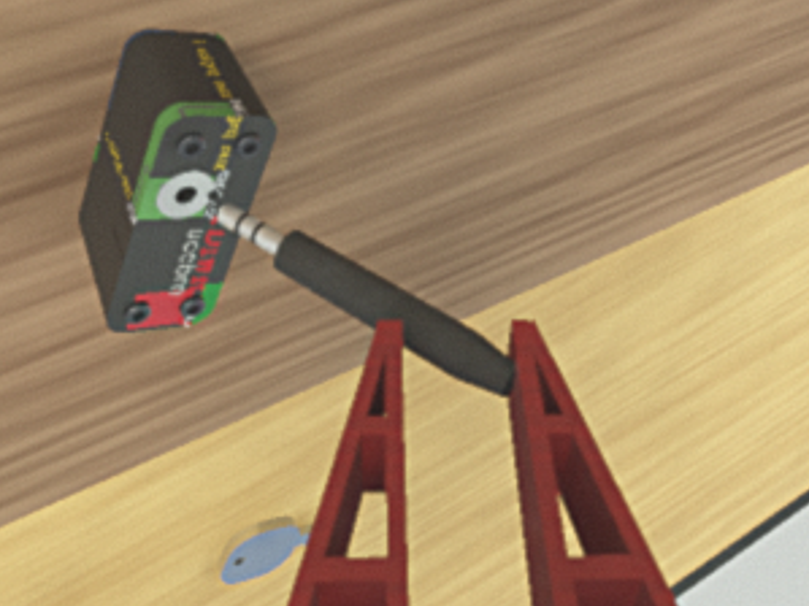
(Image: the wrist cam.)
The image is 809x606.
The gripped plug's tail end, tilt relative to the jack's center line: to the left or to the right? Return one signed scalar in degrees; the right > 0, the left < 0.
27

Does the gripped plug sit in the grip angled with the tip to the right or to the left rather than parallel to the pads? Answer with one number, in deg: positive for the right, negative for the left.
-53

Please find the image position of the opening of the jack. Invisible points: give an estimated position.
(185, 194)

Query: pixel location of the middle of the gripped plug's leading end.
(223, 212)

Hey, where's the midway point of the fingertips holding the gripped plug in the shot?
(454, 348)

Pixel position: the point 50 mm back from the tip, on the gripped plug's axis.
(491, 370)

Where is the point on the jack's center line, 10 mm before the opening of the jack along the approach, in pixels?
(203, 236)

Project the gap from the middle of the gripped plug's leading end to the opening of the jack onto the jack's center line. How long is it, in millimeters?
7.3 mm

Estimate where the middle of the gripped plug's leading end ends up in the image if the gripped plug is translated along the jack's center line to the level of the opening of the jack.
(210, 182)
